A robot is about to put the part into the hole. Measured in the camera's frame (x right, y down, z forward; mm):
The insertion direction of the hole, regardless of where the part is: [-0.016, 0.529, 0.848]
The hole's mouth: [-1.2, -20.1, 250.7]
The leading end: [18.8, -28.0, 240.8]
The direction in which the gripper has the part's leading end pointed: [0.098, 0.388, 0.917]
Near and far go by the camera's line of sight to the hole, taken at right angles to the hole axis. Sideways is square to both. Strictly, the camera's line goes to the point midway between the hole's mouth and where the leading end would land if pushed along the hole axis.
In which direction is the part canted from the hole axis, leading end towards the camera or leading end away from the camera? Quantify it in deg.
10° away

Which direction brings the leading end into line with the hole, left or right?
left

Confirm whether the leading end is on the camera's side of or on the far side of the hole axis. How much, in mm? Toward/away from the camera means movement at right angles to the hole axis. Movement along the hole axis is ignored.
3.0 mm to the far side

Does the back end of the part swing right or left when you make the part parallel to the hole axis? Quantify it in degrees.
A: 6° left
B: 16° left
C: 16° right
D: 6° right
D
